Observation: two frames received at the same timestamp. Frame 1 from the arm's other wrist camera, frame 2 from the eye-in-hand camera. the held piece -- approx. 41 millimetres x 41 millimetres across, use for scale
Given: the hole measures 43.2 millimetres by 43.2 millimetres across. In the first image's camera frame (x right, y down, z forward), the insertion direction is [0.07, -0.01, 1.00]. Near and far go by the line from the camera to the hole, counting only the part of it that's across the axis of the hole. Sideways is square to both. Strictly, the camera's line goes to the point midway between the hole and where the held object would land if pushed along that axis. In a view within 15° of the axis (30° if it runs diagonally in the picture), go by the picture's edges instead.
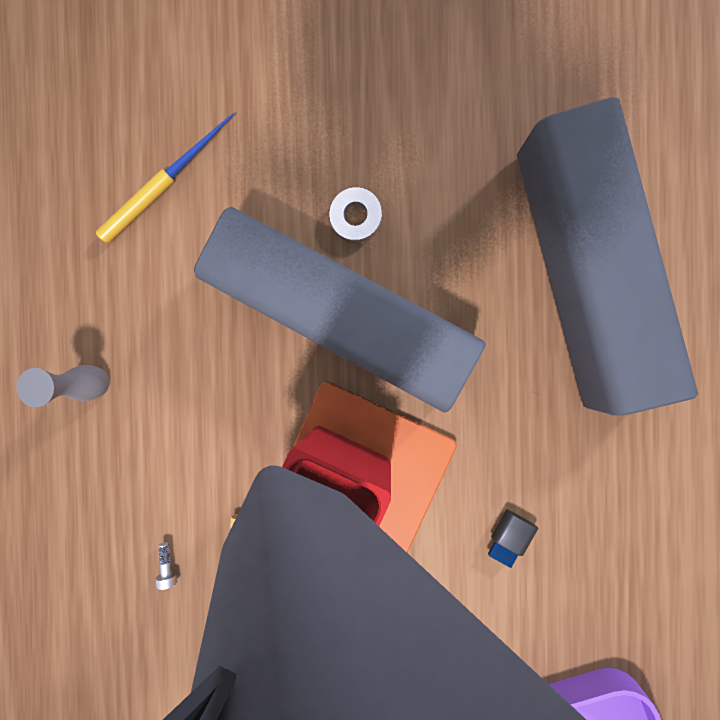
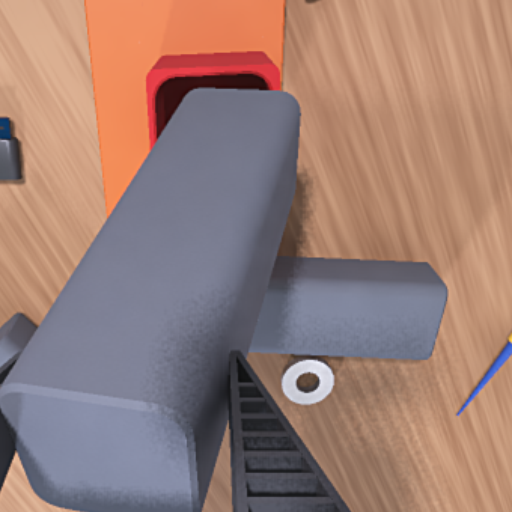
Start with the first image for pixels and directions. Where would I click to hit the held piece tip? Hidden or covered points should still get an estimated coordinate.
[288, 529]

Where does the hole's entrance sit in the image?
[319, 520]

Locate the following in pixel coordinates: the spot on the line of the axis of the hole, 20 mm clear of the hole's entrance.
[310, 540]

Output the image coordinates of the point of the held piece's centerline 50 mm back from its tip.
[303, 578]

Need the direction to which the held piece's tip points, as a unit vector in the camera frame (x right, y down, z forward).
[-0.24, 0.11, 0.96]

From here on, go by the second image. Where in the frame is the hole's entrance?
[213, 139]

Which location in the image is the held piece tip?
[240, 148]

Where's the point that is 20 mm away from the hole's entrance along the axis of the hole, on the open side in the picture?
[213, 150]

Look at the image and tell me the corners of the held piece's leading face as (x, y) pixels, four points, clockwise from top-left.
[184, 89], [299, 93], [291, 203], [191, 195]

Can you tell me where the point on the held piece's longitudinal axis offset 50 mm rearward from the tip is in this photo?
[208, 223]

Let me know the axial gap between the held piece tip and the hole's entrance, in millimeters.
19.4 mm

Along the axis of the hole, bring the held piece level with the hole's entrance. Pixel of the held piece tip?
[238, 138]

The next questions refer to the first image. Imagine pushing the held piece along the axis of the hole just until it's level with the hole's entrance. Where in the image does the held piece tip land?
[299, 511]

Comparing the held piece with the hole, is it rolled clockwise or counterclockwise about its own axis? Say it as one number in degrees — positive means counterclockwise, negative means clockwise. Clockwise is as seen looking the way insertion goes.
-1

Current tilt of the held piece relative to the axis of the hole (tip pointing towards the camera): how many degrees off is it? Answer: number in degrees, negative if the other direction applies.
-15

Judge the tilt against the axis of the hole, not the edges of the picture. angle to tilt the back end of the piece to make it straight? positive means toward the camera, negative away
-15°

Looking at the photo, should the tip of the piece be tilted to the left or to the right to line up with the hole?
To the right.
